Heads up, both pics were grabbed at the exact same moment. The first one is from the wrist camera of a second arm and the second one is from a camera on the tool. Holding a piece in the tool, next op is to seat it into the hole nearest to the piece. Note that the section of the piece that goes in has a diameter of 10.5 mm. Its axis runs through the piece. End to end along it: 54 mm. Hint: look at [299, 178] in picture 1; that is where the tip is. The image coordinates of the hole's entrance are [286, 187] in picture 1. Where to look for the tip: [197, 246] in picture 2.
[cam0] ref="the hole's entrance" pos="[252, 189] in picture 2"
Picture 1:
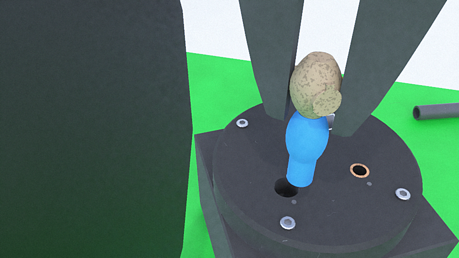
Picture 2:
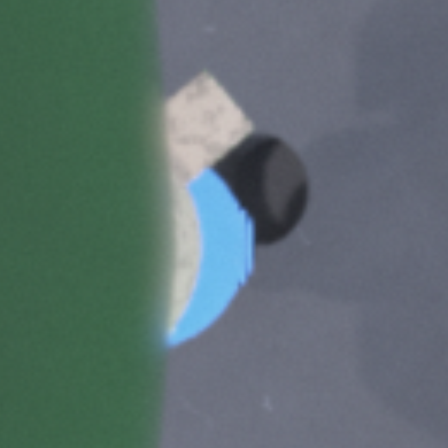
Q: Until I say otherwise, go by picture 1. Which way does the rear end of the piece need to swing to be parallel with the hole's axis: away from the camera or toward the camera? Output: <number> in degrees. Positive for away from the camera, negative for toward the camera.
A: -7
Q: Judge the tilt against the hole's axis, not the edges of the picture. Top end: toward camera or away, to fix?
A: toward
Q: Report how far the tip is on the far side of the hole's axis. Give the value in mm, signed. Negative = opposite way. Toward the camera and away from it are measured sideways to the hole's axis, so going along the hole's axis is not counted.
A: -2.8
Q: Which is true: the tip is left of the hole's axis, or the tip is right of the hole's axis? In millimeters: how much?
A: Right, 4.6 mm
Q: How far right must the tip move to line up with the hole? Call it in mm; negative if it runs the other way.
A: -4.6
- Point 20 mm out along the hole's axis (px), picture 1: [291, 155]
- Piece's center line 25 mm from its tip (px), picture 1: [308, 128]
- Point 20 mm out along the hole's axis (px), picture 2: [183, 188]
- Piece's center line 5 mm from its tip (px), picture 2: [186, 246]
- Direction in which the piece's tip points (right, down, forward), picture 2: [0.12, 0.00, 0.99]
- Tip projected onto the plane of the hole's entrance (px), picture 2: [233, 243]
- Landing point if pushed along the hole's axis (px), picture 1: [296, 194]
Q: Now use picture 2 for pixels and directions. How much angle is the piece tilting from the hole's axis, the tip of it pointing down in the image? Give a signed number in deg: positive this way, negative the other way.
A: 1
